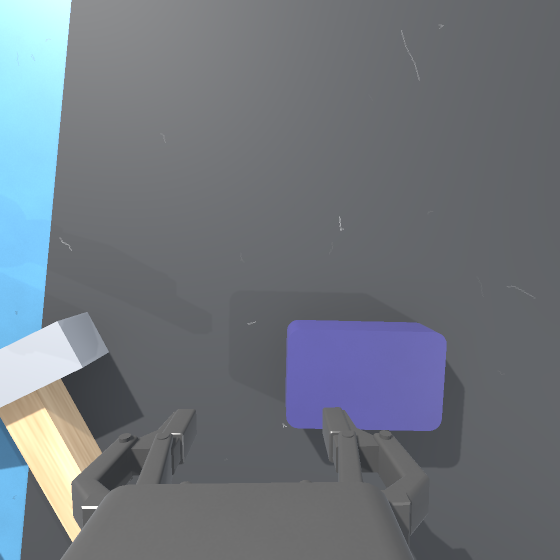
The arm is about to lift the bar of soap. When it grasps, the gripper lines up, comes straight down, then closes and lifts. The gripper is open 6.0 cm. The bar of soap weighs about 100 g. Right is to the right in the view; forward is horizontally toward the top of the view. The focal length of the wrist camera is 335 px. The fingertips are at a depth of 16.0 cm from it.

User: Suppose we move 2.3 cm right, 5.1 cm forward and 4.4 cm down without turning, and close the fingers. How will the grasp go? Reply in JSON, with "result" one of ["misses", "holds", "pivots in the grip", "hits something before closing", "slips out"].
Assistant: {"result": "misses"}
